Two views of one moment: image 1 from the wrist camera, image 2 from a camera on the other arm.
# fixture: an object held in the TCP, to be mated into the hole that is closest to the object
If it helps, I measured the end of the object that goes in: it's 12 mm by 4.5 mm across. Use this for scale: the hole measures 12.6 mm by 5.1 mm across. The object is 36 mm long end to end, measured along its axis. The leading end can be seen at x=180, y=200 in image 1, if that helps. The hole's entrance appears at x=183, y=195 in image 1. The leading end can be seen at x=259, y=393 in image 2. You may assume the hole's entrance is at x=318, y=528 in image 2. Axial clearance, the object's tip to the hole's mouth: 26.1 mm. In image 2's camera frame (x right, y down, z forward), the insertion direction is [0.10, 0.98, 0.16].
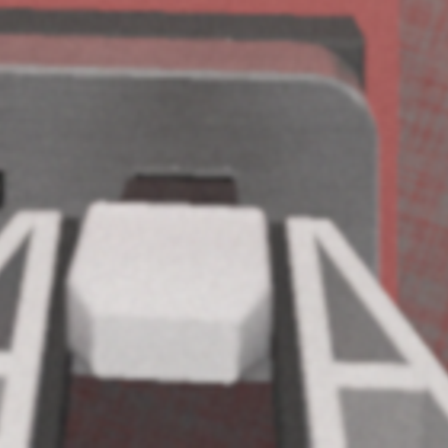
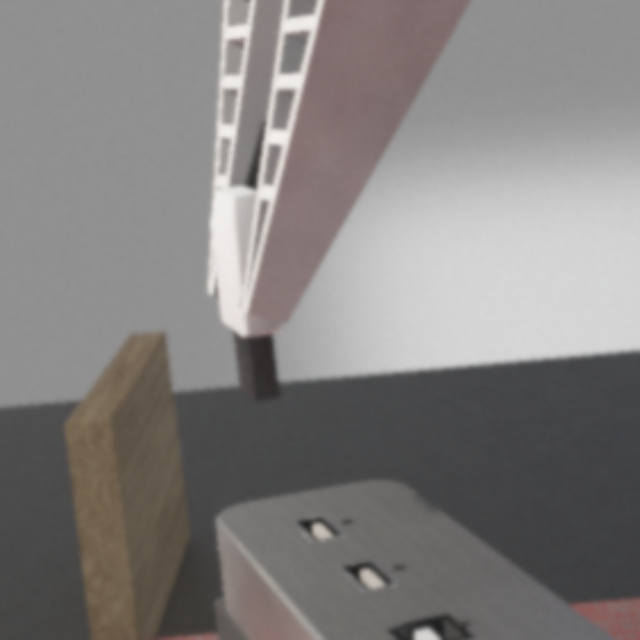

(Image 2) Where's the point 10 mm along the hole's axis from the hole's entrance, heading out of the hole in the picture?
x=312, y=474
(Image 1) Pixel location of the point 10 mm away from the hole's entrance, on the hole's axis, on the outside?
x=182, y=224
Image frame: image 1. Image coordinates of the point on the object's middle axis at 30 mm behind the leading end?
x=168, y=318
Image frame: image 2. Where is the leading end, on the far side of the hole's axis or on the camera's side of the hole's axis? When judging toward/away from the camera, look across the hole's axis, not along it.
camera's side
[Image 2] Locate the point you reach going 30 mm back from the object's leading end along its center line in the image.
x=240, y=224
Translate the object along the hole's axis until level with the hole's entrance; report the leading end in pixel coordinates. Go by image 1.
x=183, y=129
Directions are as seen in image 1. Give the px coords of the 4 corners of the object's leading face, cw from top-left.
x=124, y=177, x=238, y=181, x=237, y=224, x=123, y=220
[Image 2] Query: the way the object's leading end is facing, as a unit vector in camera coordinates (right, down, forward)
[0.11, 0.98, 0.18]
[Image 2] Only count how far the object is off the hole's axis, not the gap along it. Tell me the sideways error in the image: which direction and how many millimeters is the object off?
Left, 7.8 mm
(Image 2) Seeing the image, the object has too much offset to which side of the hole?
The left
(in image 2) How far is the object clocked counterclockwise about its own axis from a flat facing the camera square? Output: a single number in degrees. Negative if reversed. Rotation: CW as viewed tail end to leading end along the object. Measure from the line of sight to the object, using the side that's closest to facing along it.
+13
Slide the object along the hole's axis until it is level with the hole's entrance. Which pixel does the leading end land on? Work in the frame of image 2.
x=275, y=536
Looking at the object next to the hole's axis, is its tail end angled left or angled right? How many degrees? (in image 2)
0°
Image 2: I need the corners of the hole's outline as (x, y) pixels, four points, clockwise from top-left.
x=295, y=521, x=322, y=516, x=342, y=535, x=314, y=540
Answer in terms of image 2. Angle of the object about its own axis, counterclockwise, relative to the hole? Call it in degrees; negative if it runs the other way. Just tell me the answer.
0
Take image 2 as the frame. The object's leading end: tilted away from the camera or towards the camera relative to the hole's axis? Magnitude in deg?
away, 1°
